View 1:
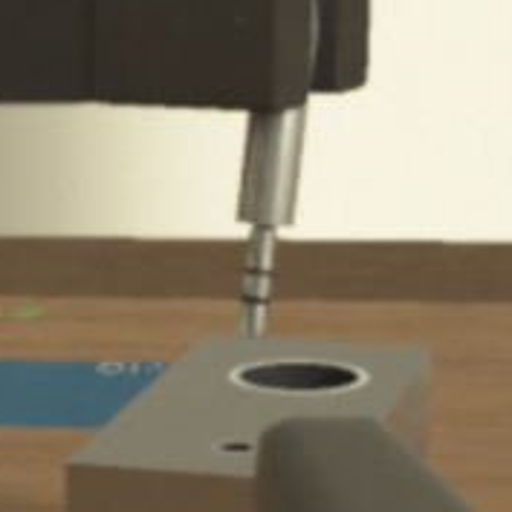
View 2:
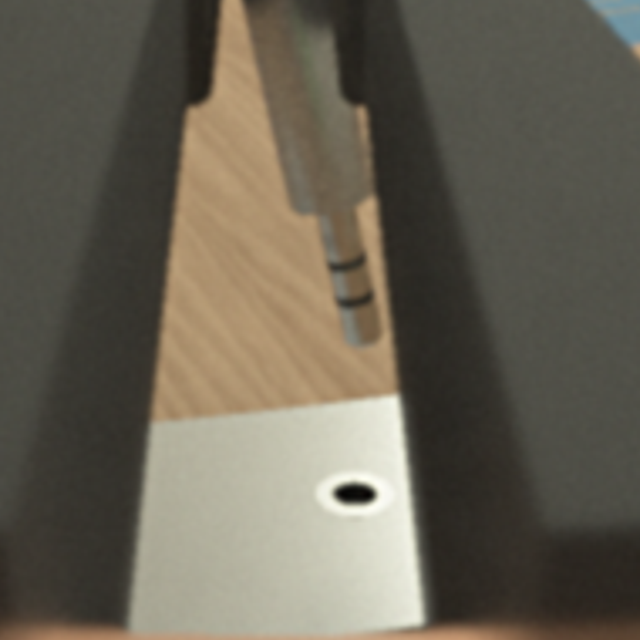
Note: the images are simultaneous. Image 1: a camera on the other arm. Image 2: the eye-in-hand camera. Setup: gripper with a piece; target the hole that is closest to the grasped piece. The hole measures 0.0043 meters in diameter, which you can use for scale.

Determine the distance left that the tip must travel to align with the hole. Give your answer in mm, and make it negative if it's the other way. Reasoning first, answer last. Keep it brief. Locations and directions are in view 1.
Tip at (251, 337), hole at (237, 447)
Gap along the axis ≈ 14.7 mm
Pushed straight in, it lands at (249, 450)
Its miss has a component of 11.9 px right
Scale that way ≈ 7.99 px/mm
Offset = 11.9 / 7.99 = 1.5 mm
Answer: +1.5
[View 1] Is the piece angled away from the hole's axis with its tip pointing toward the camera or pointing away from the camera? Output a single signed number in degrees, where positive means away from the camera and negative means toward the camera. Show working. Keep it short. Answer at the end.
If it were straight, the piece would be seen about 77° from end-on
It's seen about 88° from end-on
Its tail end leans 88 - 77 = 11° away from the camera, so its tip points toward the camera
Answer: -11
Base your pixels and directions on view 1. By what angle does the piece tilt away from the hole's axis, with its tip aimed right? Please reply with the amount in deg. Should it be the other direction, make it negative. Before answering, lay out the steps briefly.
Tip at (251, 337)
20 mm back along its center line: (270, 176)
If it were straight, that would be at (254, 177)
The difference has a component of 15.4 px right
At about 8.29 px/mm, that's 15.4 / 8.29 = 1.9 mm
Its tail end leans asin(1.9 / 20) = 5° that way, so its tip points left
Answer: -5
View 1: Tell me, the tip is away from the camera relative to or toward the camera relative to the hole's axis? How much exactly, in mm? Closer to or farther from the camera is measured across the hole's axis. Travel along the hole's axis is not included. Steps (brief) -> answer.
View 1: tip at (251, 337), hole at (237, 447)
View 2: tip at (365, 340), hole at (355, 494)
Let g be the gap along the axis, d the offset away from view 1's camera, and s the offset to the right in view 1
s ≈ 1.5 mm
In view 1 it looks 13.8 mm out along the axis: 0.96 g + 0.27 d = 13.8
In view 2 it looks 0.5 mm across the axis (right is positive): -0.89 d - 0.47 s = 0.5
Solving: g = 14.8 mm, d = -1.4 mm
Answer: Toward, 1.4 mm
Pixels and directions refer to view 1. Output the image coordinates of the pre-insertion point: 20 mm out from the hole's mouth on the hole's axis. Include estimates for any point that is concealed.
(240, 293)
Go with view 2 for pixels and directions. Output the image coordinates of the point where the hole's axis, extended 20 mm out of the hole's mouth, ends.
(360, 296)
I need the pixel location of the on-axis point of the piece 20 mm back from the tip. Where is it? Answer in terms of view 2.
(317, 129)
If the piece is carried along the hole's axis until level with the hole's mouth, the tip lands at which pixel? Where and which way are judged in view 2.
(361, 482)
